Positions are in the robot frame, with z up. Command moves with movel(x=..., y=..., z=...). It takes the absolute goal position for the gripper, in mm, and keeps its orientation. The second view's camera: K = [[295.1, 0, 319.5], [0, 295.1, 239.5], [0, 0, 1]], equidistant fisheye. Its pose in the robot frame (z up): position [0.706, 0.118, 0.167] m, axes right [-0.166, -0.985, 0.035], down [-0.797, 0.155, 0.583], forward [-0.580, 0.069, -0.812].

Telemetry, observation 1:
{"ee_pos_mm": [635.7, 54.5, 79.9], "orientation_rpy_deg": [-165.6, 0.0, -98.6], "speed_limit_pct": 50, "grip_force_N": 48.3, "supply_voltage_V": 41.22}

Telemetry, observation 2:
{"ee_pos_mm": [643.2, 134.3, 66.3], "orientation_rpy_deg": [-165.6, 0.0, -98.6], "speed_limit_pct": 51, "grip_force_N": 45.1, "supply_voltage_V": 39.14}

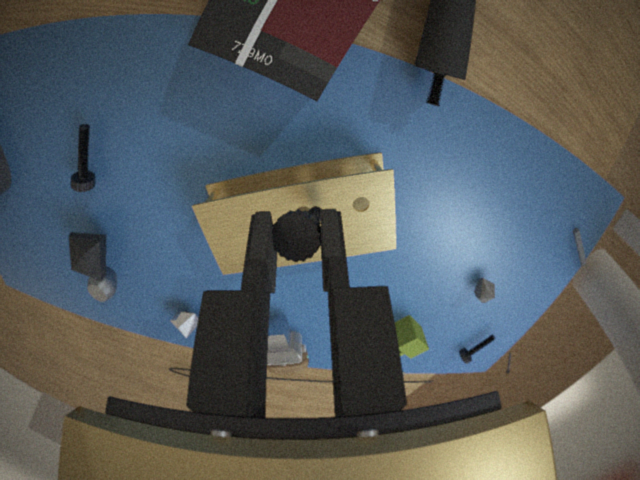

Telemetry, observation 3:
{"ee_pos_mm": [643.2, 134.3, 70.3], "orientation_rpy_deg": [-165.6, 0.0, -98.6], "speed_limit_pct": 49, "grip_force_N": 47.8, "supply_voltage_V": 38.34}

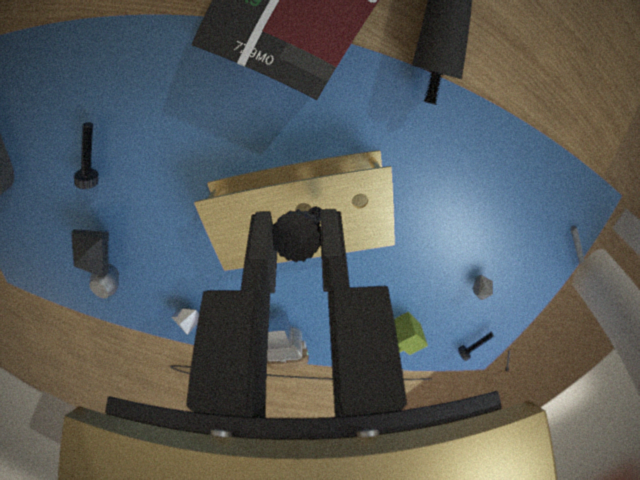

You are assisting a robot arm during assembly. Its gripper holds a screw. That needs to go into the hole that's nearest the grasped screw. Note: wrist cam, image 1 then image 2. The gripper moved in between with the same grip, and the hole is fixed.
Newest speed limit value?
49%
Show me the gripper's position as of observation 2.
[643.2, 134.3, 66.3]
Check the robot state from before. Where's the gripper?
[643.2, 134.3, 70.3]
